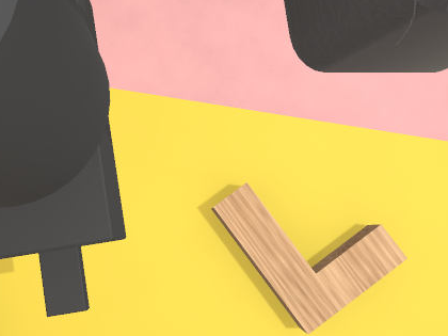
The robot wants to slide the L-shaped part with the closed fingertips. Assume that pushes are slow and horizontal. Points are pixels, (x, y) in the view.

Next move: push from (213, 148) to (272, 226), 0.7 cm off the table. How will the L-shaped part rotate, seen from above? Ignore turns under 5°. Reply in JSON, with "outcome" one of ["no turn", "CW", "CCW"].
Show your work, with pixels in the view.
In the view, it goes mostly down.
The center of mass is at (302, 259).
The push's line passes through the center of mass.
Pushing down, through the center of mass, slides it with almost no turn.
Answer: {"outcome": "no turn"}
